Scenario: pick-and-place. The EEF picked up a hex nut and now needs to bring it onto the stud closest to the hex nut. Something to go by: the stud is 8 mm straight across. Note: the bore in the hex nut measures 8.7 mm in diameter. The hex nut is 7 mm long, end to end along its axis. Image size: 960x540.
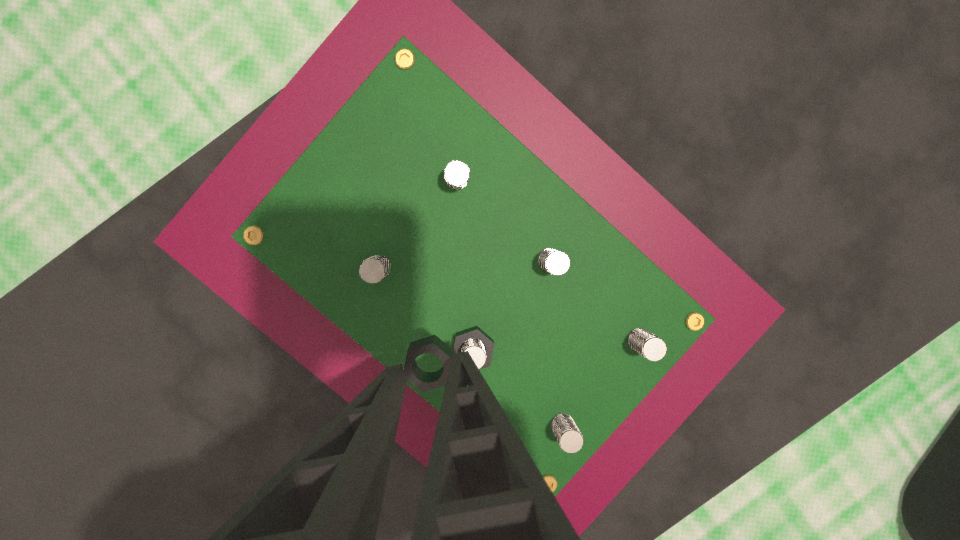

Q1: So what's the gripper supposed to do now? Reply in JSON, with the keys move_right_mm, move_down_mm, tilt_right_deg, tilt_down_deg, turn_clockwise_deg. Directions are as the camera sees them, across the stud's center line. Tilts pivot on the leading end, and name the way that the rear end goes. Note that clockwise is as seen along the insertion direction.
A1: {"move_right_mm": 12.8, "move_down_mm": 3.1, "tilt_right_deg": 2, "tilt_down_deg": -9, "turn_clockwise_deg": 0}
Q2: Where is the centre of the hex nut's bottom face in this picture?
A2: [430, 358]
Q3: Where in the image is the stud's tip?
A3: [473, 358]
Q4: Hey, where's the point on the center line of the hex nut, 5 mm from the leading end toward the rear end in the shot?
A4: [428, 365]
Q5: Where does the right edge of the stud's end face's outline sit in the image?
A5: [486, 357]
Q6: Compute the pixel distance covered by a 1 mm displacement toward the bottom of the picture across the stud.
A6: 3.2
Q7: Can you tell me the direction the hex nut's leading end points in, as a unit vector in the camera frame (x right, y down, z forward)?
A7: [0.00, -0.24, 0.97]
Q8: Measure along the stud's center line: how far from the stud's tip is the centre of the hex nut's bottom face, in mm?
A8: Unclear from nearly end-on: about 0 to 18 mm. A look from the side would settle it.
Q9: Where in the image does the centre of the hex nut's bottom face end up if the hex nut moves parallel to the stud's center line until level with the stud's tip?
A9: [432, 348]
